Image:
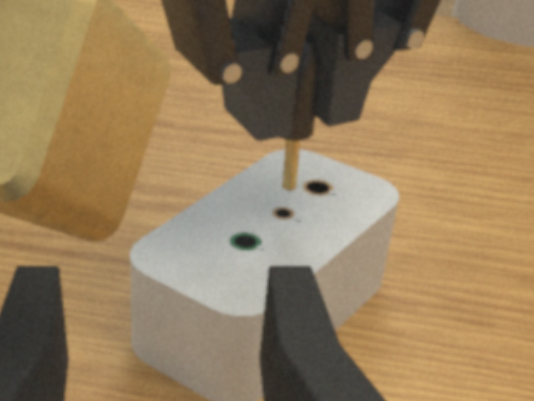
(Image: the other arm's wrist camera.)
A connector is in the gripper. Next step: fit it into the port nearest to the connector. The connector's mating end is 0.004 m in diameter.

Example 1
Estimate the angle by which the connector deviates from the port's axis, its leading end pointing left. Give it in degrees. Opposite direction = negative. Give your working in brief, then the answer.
Leading end at (289, 188)
30 mm back along its center line: (297, 89)
If it were straight, that would be at (300, 87)
The difference has a component of 2.7 px left
At about 3.91 px/mm, that's 2.7 / 3.91 = 0.7 mm
Its top leans asin(0.7 / 30) = 1° that way, so its leading end points right
So: -1
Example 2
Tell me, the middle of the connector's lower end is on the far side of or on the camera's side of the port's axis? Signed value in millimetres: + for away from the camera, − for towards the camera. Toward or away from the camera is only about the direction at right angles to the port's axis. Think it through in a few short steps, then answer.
Leading end at (289, 188), port at (283, 213)
Gap along the axis ≈ 9.2 mm
Pushed straight in, it lands at (286, 216)
Its miss has a component of 2.4 px towards the camera
Scale that way ≈ 1.91 px/mm
Offset = 2.4 / 1.91 = 1.3 mm
So: -1.3
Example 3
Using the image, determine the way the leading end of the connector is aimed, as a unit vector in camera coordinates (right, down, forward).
[0.02, 0.74, 0.67]
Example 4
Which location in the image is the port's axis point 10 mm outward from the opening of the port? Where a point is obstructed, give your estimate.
(286, 183)
